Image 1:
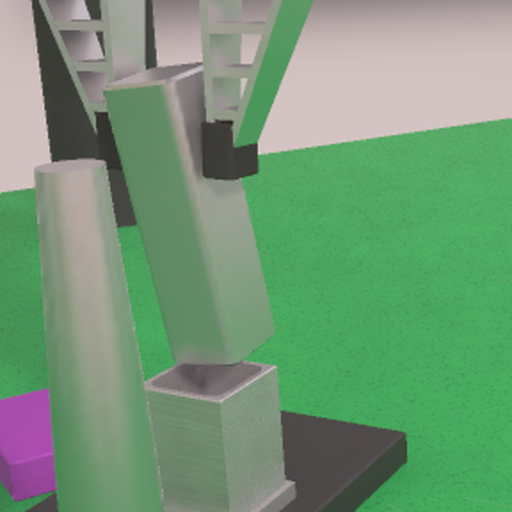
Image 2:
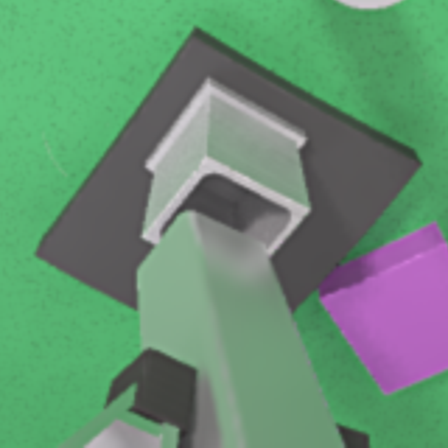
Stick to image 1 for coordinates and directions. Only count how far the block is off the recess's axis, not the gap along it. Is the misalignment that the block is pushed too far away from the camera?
Yes

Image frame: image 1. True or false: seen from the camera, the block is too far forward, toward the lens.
False

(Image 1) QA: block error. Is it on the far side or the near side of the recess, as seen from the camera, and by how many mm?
Far side, 6.1 mm

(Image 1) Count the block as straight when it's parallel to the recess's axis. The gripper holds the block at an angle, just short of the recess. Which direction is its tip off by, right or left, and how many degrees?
Right, 8 degrees

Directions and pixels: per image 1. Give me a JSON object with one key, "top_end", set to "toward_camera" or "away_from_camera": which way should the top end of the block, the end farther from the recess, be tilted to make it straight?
{"top_end": "away_from_camera"}

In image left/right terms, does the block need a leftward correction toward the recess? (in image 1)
Yes

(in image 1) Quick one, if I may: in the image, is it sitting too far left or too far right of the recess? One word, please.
right

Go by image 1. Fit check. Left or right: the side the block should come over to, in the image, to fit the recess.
Left
